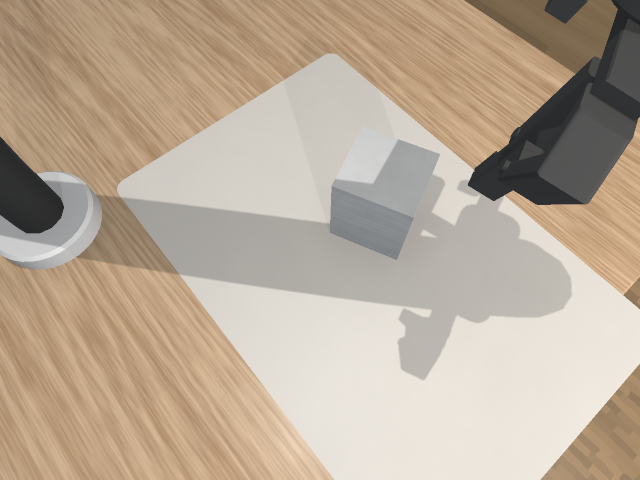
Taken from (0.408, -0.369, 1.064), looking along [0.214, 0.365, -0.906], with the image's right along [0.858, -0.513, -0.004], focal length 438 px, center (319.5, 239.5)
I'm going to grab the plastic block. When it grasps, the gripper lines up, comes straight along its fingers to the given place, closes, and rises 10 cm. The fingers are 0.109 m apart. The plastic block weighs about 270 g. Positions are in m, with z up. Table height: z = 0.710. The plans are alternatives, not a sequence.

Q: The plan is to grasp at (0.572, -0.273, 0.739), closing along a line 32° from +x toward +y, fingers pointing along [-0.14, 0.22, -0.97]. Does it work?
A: No.

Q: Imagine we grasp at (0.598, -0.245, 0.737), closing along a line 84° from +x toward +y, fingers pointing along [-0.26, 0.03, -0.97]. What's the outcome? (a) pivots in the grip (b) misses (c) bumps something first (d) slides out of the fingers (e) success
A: b
